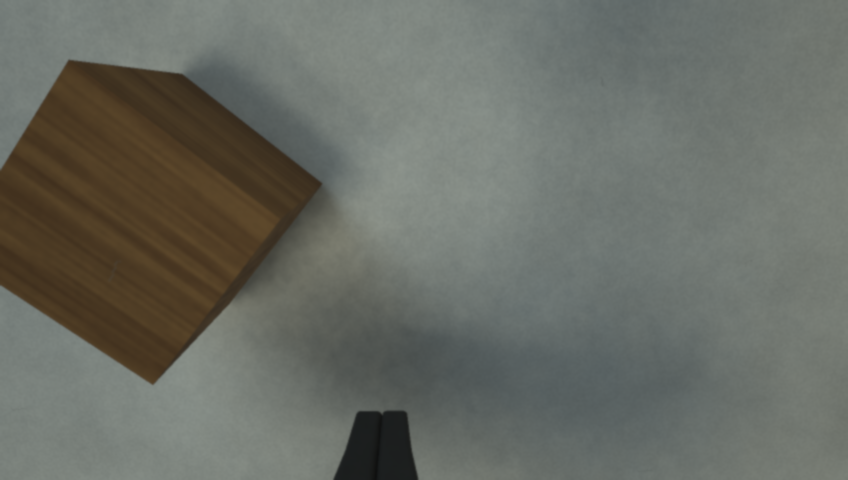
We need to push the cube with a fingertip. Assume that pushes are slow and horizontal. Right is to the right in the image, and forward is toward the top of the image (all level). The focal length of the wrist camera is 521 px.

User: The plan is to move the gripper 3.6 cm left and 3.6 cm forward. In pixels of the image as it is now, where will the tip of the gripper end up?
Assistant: [188, 266]

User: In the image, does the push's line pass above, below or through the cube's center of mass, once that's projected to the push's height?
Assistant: Through it

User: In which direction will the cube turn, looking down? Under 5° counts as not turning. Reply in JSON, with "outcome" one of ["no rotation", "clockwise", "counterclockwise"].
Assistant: {"outcome": "no rotation"}

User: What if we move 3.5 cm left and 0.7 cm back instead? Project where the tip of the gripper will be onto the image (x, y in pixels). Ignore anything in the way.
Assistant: [218, 460]

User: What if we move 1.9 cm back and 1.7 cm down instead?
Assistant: [389, 455]
